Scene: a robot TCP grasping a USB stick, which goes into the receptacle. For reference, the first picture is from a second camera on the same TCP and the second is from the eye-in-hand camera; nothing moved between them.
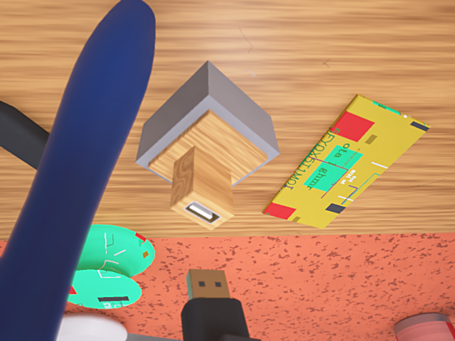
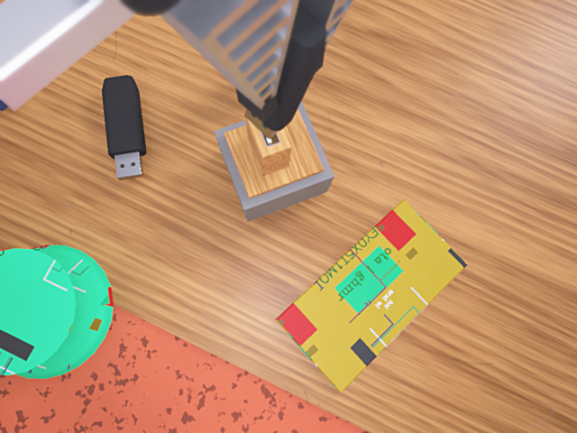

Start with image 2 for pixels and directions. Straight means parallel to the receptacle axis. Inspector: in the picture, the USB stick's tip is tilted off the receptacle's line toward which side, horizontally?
Left
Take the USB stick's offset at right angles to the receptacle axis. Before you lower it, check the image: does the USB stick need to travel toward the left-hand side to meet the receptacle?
No
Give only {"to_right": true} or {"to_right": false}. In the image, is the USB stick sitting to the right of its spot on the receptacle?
{"to_right": false}
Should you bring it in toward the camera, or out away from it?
Out away from it
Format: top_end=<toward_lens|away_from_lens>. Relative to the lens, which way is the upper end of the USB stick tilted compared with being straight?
top_end=away_from_lens
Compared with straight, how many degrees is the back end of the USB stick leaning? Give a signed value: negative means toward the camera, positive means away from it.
+2°
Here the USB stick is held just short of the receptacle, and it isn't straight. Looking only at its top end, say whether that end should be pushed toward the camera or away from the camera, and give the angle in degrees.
Toward the camera, 2°
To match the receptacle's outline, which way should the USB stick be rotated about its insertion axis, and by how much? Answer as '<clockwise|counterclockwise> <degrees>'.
clockwise 25
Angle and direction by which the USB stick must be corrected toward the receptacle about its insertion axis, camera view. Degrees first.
25° clockwise
